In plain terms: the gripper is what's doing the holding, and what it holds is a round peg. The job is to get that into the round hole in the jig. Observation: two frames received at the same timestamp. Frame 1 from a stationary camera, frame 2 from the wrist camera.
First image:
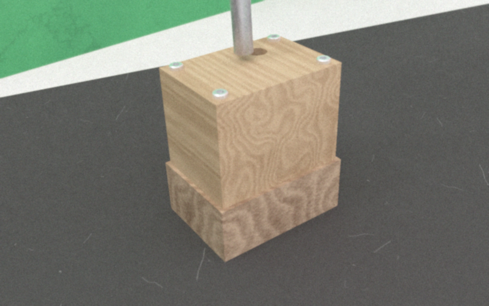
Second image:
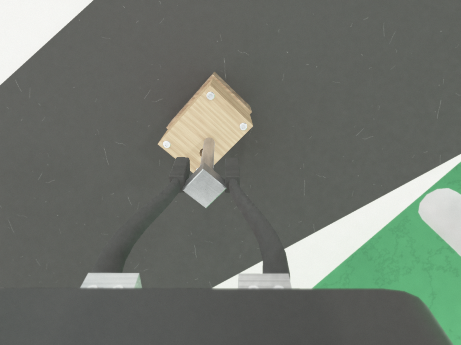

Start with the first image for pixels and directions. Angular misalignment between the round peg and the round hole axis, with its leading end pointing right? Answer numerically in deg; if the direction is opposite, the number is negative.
1.8
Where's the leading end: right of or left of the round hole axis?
Left
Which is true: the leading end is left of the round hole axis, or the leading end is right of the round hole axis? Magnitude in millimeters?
6 mm left
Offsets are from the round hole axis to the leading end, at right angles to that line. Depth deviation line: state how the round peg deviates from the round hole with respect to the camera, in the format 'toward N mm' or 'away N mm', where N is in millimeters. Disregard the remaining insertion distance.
toward 9 mm
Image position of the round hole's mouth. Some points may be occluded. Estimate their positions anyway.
(257, 51)
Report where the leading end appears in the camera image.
(243, 51)
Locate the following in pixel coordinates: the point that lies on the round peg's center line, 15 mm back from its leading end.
(241, 18)
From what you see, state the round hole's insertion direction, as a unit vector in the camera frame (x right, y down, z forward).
[0.03, 0.85, 0.53]
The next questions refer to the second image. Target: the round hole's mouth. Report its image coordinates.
(205, 153)
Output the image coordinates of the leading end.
(209, 142)
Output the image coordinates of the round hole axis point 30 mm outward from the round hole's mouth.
(202, 167)
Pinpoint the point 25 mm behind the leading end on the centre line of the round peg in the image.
(208, 153)
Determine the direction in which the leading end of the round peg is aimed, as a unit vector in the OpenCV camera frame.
[-0.04, -0.40, 0.92]
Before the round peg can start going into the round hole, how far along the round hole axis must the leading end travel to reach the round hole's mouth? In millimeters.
4 mm
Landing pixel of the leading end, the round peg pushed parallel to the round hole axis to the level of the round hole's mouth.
(209, 141)
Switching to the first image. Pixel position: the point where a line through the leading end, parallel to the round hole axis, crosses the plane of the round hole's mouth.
(244, 60)
